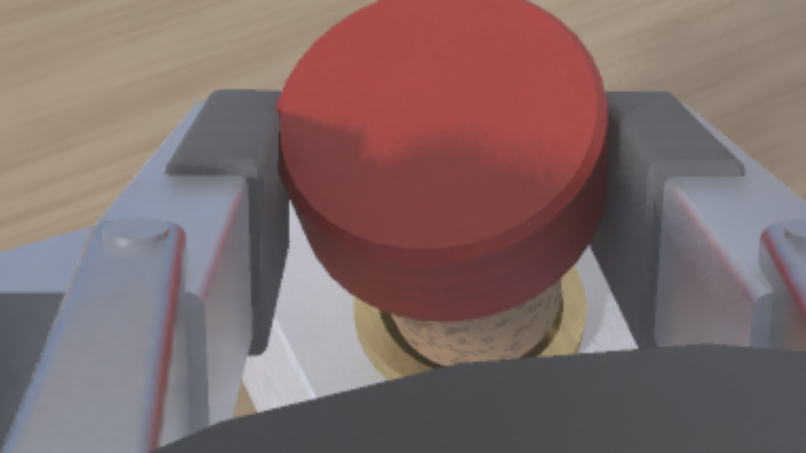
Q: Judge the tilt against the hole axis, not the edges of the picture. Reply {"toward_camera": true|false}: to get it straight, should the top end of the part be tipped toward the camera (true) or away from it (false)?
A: {"toward_camera": false}
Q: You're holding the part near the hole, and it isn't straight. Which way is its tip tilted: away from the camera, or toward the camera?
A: away
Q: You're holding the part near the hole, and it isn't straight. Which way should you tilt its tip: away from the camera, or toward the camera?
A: toward
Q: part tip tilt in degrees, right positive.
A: 9
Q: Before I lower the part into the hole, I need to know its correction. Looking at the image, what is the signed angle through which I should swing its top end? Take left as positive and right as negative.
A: -9°
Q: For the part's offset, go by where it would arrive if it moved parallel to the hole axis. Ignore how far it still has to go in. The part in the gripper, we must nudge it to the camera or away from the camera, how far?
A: Away from the camera, 2.3 mm.
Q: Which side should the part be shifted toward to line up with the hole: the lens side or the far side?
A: the far side
